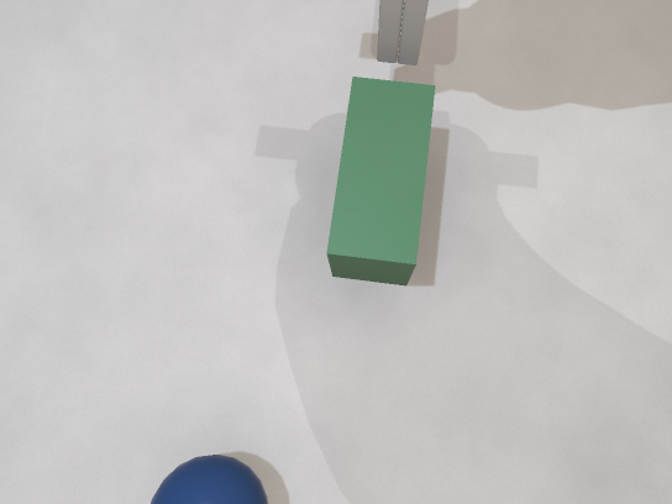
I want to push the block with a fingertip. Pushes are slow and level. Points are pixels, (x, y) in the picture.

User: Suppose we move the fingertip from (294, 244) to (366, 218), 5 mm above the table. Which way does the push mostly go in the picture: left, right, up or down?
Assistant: right

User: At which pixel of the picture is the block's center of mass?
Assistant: (381, 186)

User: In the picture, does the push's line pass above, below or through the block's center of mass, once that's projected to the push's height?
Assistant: Below it

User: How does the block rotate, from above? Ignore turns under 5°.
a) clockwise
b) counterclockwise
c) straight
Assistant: b
